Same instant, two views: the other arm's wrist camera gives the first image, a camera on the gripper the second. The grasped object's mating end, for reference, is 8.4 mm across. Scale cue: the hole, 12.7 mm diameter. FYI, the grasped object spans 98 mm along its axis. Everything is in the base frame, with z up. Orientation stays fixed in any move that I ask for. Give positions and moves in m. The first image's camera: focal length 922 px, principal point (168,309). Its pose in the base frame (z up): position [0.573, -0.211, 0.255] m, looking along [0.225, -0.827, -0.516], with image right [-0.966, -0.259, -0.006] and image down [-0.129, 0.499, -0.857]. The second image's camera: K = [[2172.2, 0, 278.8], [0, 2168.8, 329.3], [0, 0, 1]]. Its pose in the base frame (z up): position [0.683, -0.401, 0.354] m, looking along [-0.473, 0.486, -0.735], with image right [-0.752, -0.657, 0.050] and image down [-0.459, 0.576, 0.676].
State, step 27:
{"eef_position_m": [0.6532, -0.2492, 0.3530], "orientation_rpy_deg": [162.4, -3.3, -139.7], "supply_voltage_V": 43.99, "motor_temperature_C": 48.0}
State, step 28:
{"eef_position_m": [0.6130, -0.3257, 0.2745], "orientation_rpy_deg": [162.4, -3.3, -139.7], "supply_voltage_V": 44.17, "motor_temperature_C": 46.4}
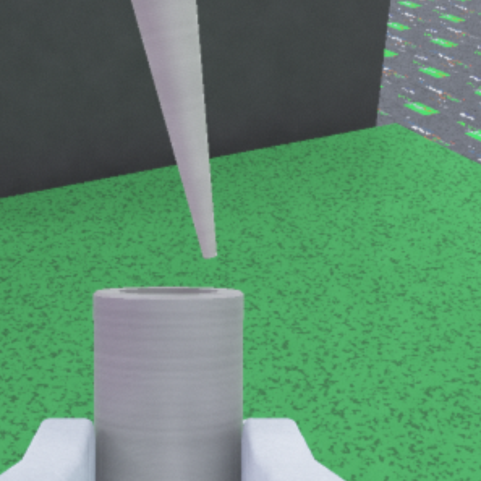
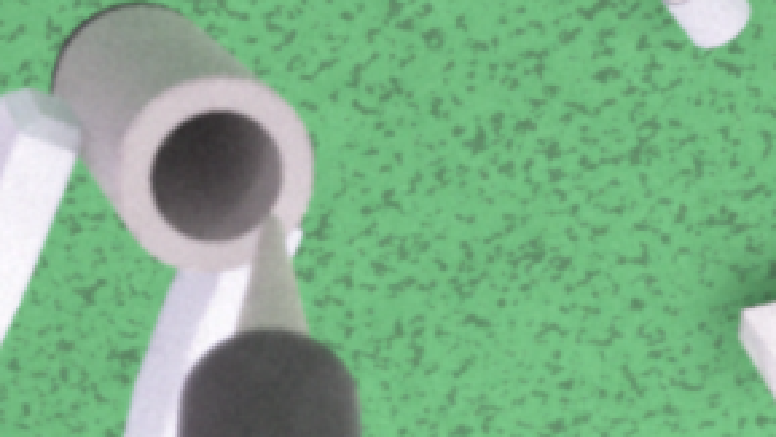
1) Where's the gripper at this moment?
[0.6130, -0.3257, 0.2745]

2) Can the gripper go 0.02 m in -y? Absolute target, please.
[0.6130, -0.3457, 0.2745]

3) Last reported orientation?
[162.4, -3.3, -139.7]

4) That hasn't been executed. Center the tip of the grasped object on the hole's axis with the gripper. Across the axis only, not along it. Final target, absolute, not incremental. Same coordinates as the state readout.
[0.6184, -0.3257, 0.2738]
